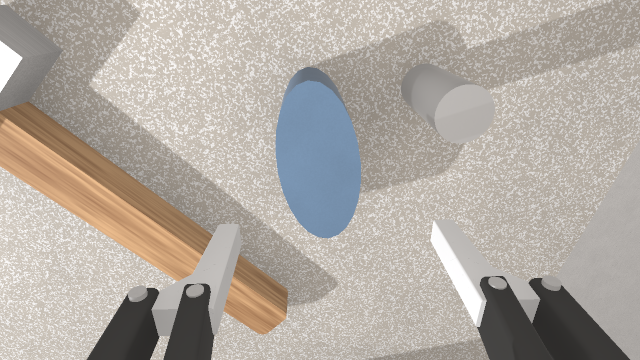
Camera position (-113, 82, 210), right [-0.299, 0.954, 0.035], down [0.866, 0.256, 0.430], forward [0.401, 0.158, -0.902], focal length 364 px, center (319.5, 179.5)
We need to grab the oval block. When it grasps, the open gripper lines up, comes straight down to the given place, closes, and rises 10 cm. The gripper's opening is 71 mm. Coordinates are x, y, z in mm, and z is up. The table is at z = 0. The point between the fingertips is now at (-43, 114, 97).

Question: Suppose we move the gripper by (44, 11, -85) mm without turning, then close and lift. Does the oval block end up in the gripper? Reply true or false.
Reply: false

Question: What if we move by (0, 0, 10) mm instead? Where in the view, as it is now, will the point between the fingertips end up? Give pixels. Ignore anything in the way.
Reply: (339, 249)

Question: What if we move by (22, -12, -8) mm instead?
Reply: (289, 259)
